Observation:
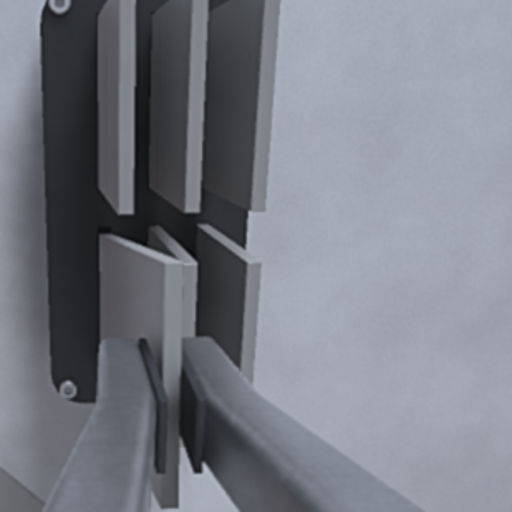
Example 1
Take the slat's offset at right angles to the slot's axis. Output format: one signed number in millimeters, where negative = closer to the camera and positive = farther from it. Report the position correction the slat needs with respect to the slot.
-1
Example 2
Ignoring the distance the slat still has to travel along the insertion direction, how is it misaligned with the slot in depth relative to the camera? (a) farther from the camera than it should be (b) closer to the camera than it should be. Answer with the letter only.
a
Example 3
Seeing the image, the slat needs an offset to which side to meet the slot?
The right
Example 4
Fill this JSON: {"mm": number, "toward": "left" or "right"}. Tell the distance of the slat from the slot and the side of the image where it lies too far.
{"mm": 1, "toward": "left"}
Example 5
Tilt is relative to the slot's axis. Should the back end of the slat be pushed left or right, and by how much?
Left, 4.6°
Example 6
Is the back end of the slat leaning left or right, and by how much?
Right, 4.6°
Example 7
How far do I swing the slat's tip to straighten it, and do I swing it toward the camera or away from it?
5.2°, toward the camera
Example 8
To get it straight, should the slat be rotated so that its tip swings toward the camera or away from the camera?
Toward the camera
